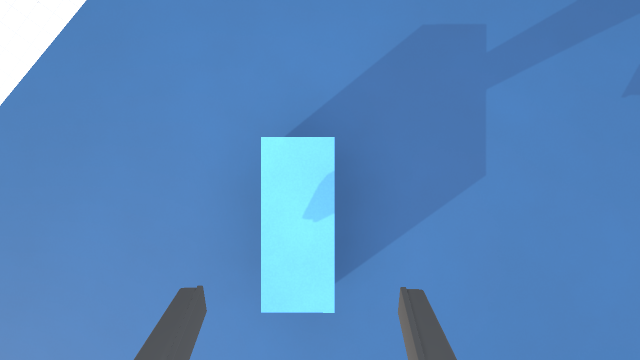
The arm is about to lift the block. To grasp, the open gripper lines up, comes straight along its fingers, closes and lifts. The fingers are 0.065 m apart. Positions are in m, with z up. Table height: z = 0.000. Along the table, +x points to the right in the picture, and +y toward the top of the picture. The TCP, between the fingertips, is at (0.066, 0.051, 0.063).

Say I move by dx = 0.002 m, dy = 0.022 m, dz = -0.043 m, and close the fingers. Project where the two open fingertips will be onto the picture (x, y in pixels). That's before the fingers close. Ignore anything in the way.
(236, 220) and (385, 221)

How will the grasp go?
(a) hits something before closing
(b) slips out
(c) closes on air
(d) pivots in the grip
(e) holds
e
